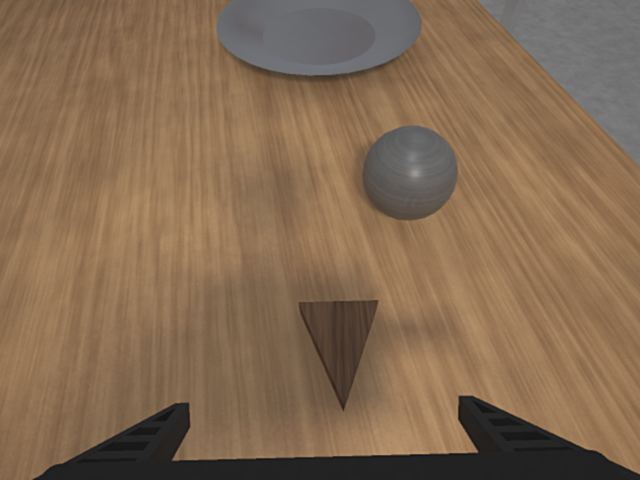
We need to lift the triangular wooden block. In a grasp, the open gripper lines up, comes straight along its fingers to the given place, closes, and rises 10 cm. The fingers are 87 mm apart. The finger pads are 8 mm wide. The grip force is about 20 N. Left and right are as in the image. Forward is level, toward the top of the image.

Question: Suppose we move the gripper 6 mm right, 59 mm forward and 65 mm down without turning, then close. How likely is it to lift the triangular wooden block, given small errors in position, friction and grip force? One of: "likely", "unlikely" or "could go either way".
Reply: could go either way

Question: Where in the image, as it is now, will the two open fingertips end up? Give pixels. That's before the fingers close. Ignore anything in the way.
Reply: (256, 322) and (413, 318)

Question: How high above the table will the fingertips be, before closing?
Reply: 12 mm

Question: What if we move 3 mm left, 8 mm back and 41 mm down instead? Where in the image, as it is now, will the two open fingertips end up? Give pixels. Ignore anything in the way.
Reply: (207, 456) and (424, 450)

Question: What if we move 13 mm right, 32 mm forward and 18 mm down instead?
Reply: (249, 339) and (461, 334)

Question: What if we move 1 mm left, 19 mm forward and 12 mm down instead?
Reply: (206, 366) and (435, 360)
